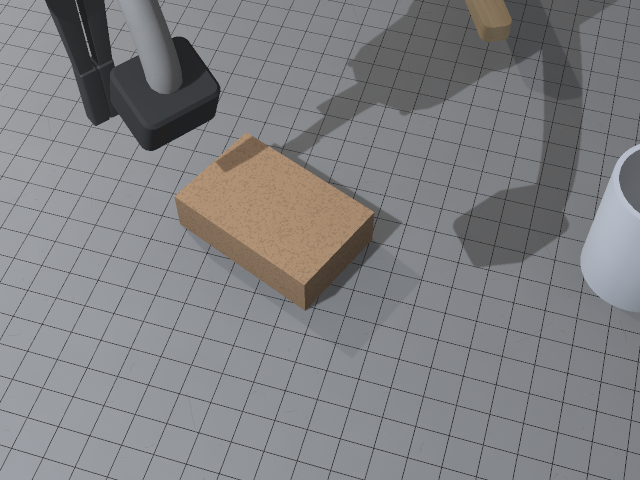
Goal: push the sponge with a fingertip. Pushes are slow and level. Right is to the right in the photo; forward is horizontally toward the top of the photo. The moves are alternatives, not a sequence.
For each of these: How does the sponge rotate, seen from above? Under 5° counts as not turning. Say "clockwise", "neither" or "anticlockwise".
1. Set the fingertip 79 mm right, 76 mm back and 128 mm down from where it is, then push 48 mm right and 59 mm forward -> anticlockwise
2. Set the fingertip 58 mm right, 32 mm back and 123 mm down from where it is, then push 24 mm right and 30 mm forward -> anticlockwise
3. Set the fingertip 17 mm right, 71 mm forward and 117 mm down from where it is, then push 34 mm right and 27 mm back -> neither
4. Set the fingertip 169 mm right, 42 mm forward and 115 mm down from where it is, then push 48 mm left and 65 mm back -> clockwise
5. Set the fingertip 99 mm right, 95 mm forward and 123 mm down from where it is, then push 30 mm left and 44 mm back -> anticlockwise
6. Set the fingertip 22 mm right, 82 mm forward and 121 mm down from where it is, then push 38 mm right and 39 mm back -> neither
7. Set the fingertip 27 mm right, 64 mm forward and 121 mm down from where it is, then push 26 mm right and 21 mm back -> neither
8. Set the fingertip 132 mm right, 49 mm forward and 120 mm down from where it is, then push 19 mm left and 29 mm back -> clockwise
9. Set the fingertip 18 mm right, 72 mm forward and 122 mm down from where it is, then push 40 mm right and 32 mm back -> neither
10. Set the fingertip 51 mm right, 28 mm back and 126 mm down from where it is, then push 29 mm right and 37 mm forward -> neither
